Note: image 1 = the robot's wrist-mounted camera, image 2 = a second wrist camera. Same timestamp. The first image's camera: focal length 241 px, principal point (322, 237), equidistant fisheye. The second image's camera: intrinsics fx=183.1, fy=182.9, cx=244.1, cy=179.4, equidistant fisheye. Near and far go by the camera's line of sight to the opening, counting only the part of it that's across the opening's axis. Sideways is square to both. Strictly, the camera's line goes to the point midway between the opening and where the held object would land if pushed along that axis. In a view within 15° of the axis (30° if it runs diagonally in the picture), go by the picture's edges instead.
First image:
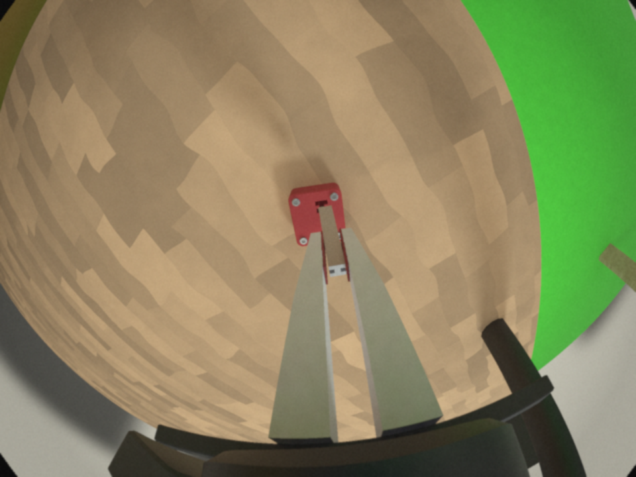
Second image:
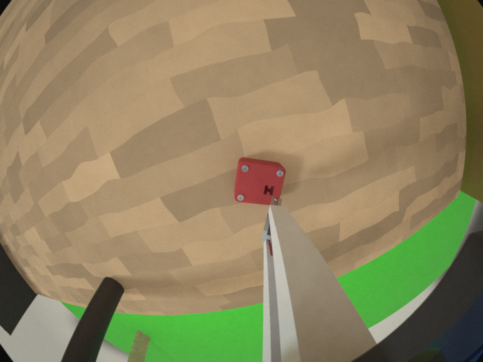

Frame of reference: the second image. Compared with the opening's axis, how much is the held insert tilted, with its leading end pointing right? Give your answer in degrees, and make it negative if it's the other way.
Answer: +15
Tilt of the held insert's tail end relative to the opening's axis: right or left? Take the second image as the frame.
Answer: Left
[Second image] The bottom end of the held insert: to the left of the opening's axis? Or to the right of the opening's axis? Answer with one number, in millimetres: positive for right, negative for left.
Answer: +0.9
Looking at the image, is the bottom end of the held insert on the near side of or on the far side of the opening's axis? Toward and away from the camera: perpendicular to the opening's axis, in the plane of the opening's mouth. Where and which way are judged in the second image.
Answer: Far side
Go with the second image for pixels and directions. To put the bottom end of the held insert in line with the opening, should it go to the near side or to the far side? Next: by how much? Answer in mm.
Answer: Near side, 3.4 mm
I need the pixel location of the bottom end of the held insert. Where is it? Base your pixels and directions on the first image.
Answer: (325, 211)
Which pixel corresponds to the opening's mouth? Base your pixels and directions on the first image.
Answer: (321, 206)
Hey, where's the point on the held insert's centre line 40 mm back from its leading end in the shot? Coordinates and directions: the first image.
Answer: (335, 259)
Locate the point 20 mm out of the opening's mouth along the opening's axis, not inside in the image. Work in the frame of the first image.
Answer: (322, 217)
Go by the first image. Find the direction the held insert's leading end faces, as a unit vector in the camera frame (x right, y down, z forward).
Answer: [-0.11, -0.68, 0.72]
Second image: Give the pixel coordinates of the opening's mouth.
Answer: (269, 190)
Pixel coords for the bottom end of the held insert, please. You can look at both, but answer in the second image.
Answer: (275, 202)
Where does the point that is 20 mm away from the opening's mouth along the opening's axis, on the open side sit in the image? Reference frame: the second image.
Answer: (273, 200)
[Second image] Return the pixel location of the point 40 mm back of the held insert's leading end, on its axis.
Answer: (270, 230)
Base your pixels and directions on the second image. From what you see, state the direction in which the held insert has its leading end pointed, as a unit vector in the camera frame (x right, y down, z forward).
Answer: [0.24, -0.33, 0.91]
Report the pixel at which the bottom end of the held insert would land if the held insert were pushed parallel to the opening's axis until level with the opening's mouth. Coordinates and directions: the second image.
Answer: (271, 193)
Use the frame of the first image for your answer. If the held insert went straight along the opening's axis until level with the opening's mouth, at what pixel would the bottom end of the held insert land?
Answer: (324, 202)
